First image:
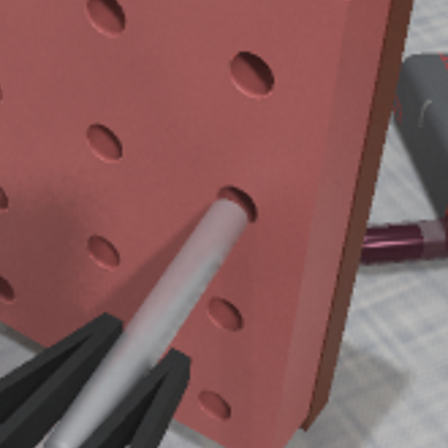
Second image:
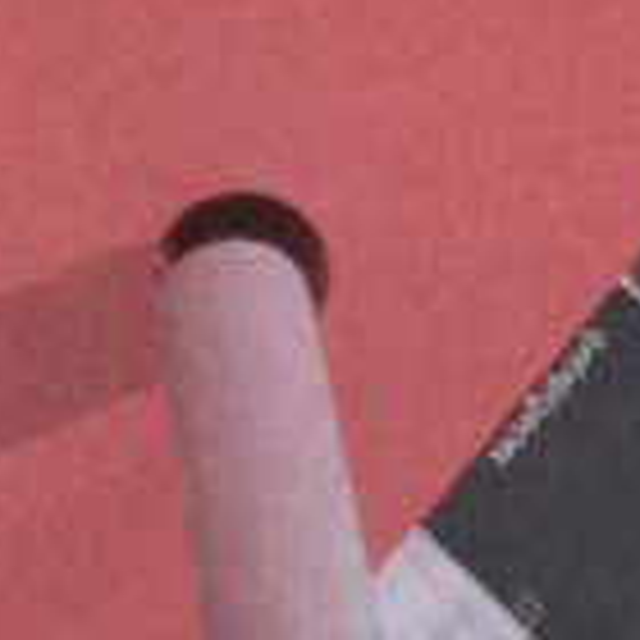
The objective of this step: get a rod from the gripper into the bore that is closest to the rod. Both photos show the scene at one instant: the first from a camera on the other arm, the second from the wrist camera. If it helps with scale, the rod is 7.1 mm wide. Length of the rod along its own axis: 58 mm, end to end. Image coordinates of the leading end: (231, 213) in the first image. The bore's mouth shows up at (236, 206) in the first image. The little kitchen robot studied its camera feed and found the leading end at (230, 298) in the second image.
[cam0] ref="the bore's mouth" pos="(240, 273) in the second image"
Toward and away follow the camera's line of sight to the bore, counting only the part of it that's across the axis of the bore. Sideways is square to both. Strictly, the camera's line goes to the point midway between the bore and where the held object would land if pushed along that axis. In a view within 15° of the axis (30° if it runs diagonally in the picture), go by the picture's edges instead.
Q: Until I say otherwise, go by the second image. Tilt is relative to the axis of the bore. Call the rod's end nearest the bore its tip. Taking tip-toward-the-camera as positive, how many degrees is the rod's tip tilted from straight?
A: 4 degrees
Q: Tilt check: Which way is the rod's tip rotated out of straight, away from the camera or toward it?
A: The tip is rotated 4° toward the camera.
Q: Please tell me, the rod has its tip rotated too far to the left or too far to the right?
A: Too far to the left.
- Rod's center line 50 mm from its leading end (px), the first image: (89, 421)
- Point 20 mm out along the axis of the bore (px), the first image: (172, 274)
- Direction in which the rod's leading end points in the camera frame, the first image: [0.43, -0.60, 0.67]
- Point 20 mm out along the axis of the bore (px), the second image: (244, 522)
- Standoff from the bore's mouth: 1.5 mm
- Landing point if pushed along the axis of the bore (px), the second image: (230, 281)
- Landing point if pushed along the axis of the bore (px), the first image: (235, 208)
